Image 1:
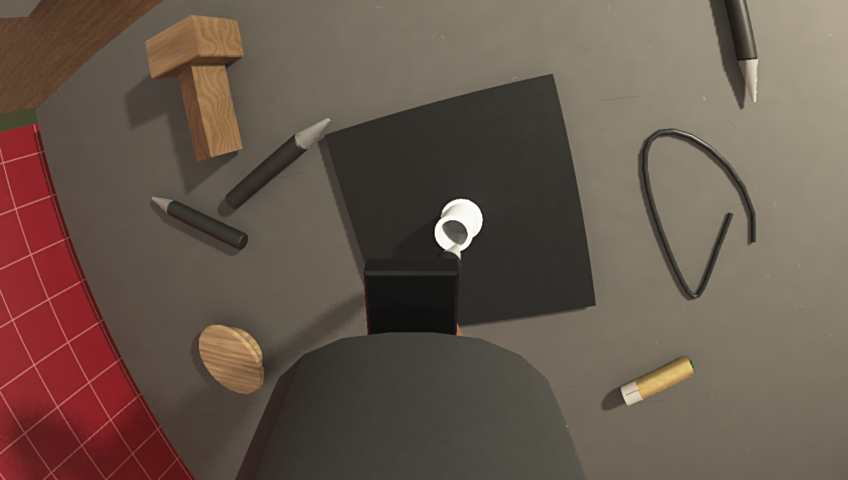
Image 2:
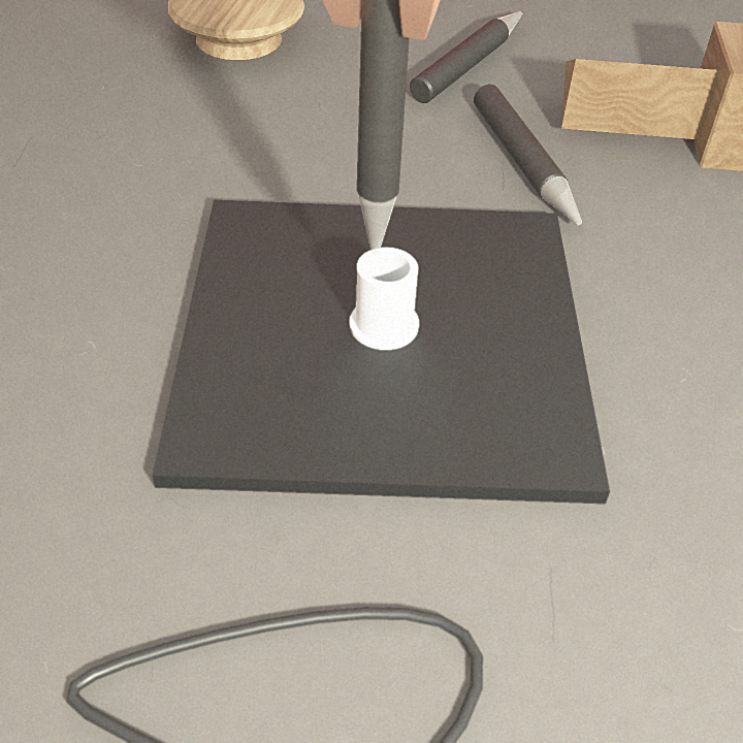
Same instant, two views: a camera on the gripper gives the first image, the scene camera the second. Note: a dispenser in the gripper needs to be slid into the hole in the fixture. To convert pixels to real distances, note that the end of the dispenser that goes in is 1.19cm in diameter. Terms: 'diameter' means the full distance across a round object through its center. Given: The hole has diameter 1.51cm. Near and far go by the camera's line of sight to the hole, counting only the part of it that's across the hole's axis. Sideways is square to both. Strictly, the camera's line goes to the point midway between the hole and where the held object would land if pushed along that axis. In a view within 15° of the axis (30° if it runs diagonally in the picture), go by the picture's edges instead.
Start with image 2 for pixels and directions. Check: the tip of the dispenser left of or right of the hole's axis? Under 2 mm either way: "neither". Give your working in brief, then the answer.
Tip at (374, 252), hole at (387, 266)
Gap along the axis ≈ 7.7 mm
Pushed straight in, it lands at (373, 271)
Its miss has a component of 13.4 px left
Scale that way ≈ 3.08 px/mm
Offset = 13.4 / 3.08 = 4.4 mm
So: Left

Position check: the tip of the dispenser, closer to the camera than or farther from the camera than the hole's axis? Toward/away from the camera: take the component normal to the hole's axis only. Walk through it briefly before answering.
Image 2: tip at (374, 252), hole at (387, 266)
Image 1: tip at (457, 245), hole at (453, 233)
Let g be the gap along the axis, d the offset away from image 2's camera, and s the offset to the right in image 2
s ≈ -4.3 mm
In image 2 it looks 4.3 mm out along the axis: 0.76 g + 0.64 d + 0.01 s = 4.3
In image 1 it looks 4.7 mm across the axis (right is positive): -0.75 d - 0.66 s = 4.7
Solving: g = 7.8 mm, d = -2.5 mm
So: Closer
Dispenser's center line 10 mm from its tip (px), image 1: (453, 253)
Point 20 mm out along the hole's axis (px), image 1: (445, 247)
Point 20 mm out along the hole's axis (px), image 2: (390, 217)
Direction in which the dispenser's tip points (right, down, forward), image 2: [-0.03, 0.69, 0.72]
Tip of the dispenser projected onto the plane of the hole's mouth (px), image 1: (459, 240)
